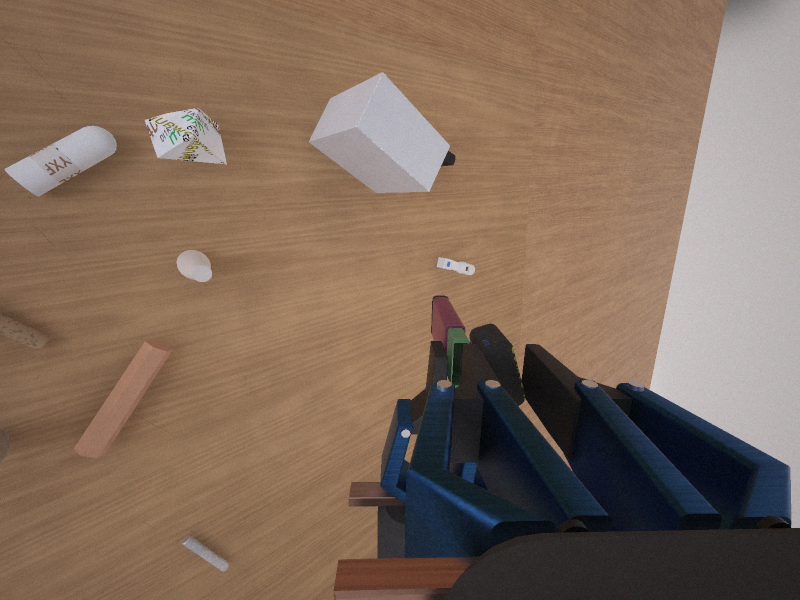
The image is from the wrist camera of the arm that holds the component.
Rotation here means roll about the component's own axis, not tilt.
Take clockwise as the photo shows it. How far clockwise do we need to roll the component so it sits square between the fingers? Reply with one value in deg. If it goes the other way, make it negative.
18.7

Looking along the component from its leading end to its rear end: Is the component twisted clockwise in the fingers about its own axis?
yes

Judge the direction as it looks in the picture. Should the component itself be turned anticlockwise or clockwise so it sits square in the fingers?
clockwise

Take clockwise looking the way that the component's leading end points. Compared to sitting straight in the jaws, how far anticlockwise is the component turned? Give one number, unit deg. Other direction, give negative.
18.7
